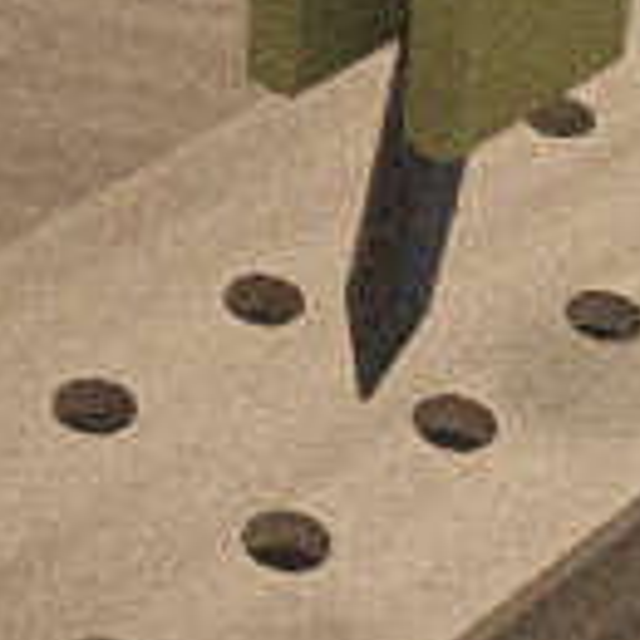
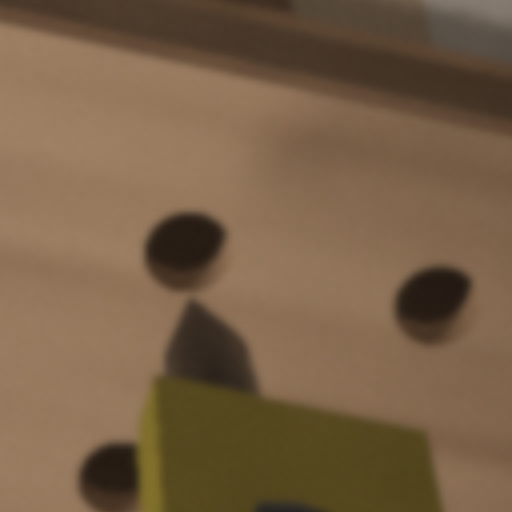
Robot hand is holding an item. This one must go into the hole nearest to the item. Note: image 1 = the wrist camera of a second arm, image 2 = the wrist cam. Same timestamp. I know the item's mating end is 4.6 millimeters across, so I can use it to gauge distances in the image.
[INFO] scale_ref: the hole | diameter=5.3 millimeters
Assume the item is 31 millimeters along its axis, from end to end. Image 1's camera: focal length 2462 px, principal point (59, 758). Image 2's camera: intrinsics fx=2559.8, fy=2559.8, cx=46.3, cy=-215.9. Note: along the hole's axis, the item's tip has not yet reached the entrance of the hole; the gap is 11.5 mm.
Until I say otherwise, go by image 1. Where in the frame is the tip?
(364, 397)

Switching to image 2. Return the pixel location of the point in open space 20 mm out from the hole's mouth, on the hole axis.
(225, 423)

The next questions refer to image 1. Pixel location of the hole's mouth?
(287, 540)

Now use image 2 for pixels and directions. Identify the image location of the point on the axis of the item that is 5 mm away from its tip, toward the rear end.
(202, 345)

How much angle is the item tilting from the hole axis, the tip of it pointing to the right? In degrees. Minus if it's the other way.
-1

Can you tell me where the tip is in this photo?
(192, 303)

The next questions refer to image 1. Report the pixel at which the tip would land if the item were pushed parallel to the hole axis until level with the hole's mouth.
(333, 548)

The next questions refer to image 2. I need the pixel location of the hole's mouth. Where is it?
(187, 252)

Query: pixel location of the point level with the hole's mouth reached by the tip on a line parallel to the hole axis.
(172, 213)

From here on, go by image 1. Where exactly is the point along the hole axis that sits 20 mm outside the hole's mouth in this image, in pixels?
(338, 263)

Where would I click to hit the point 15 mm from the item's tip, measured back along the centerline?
(417, 173)

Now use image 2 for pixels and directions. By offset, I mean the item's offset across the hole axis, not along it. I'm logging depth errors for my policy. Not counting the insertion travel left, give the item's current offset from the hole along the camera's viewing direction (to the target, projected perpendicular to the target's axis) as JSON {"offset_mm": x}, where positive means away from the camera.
{"offset_mm": -3}

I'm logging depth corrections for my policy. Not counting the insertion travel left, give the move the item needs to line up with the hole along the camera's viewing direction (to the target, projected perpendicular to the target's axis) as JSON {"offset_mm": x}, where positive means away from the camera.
{"offset_mm": 3}
